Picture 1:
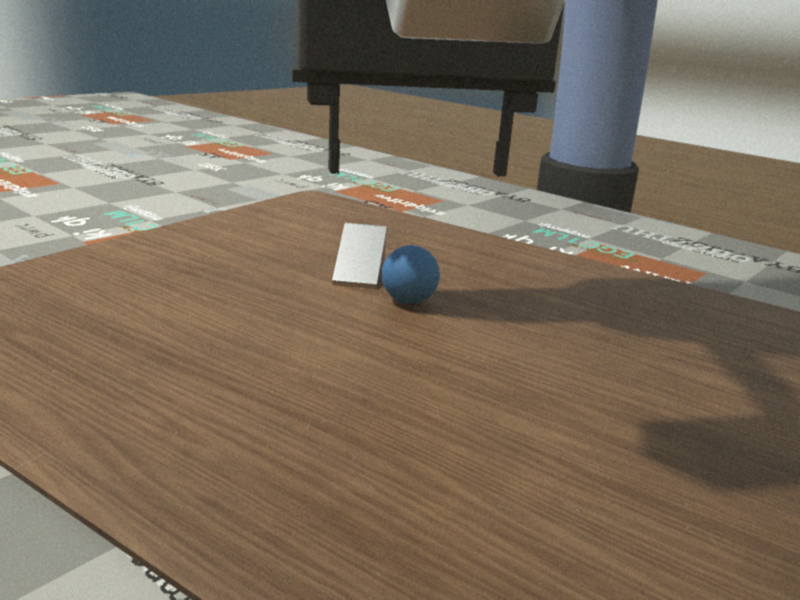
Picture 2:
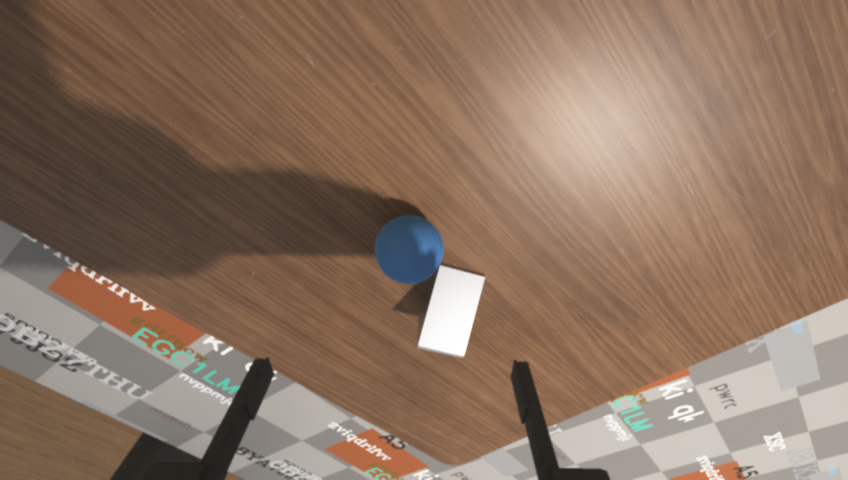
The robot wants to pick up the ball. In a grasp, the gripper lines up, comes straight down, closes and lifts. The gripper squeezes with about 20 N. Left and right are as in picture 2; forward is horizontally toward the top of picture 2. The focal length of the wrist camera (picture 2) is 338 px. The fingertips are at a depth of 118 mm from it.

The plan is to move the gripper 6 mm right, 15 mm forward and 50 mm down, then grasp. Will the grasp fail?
No.
